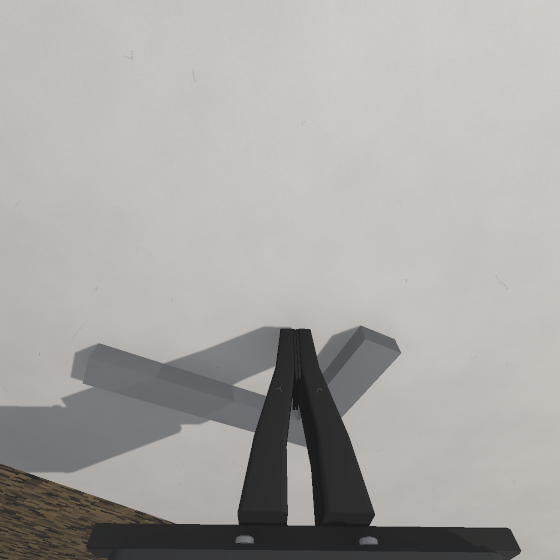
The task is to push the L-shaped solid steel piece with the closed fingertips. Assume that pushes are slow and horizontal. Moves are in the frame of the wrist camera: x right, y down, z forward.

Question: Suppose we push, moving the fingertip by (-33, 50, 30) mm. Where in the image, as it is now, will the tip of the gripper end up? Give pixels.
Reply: (236, 417)

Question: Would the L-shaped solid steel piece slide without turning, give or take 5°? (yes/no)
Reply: yes

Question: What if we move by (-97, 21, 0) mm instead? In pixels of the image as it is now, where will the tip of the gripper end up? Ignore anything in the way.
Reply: (103, 386)

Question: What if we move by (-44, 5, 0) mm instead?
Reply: (207, 354)
